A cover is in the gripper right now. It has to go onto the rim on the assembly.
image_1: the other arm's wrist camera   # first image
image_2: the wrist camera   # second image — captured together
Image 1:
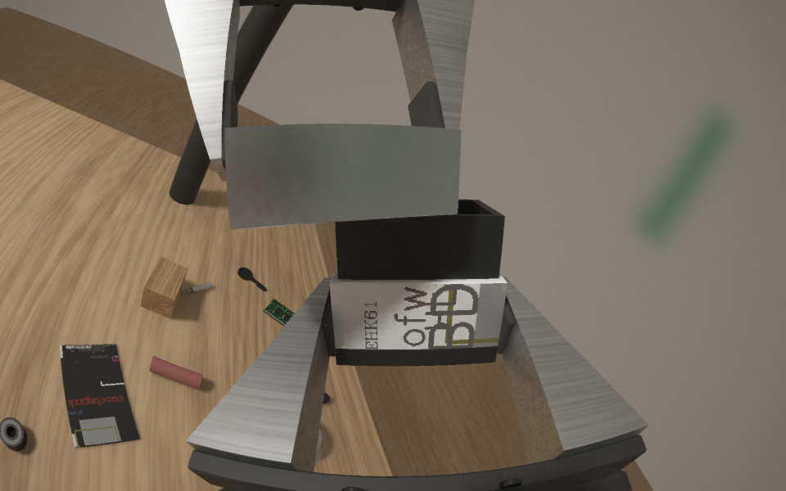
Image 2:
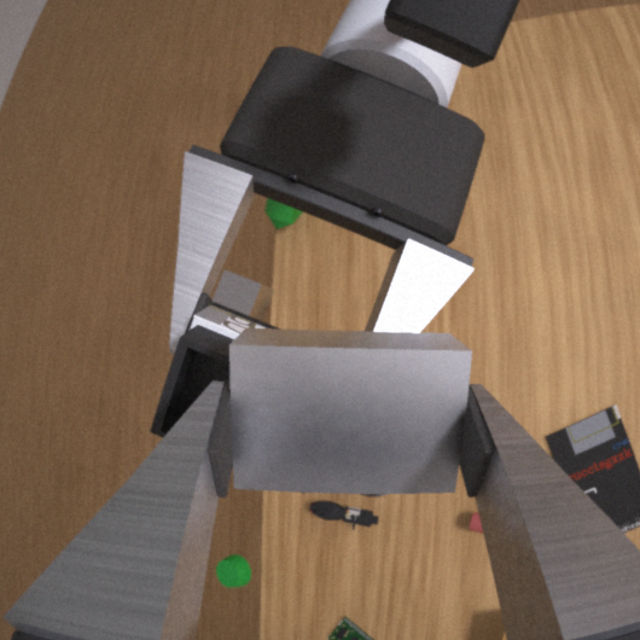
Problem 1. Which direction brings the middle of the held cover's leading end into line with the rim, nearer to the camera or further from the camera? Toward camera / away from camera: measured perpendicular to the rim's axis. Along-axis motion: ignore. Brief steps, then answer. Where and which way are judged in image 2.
Image 2: leading end at (346, 395), rim at (243, 419)
Image 1: leading end at (337, 207), rim at (417, 205)
Let g be the gap along the axis, d the offset away from image 2's camera, and s the offset to the right in image 2
s ≈ 28.7 mm
In image 2 it looks -17.7 mm out along the axis: 0.4 g + 0.89 d - 0.23 s = -17.7
In image 1 it looks -0.8 mm out along the axis: 0.99 g + 0.16 d - 0.05 s = -0.8
Solving: g = 2.9 mm, d = -13.8 mm
Final answer: further
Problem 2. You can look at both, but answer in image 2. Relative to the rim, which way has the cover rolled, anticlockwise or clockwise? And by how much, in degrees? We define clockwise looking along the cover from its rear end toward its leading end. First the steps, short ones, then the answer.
Across its leading end, its midline runs from (246, 392) to (443, 397)
Matched to the rim, that would run from (252, 358) to (434, 429)
So it's rolled about 21° anticlockwise
Final answer: anticlockwise, 21 deg
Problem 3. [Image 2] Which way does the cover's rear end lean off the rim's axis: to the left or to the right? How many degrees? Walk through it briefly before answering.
Leading end at (346, 395)
20 mm back along its center line: (348, 421)
If it were straight, that would be at (349, 421)
The difference has a component of 1.2 px to the left
At about 3.99 px/mm, that's 1.2 / 3.99 = 0.3 mm
Its rear end leans asin(0.3 / 20) = 1° that way, so its leading end points to the right
Final answer: left, 1 deg
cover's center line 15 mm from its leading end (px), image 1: (336, 156)
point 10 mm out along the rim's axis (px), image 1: (418, 177)
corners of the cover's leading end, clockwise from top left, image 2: (245, 327), (449, 333), (437, 456), (247, 452)
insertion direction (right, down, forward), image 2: [0.02, -0.18, 0.98]
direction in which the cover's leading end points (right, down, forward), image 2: [0.03, -0.17, 0.98]
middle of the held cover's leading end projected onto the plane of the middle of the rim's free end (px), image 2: (345, 392)
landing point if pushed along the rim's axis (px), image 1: (337, 217)
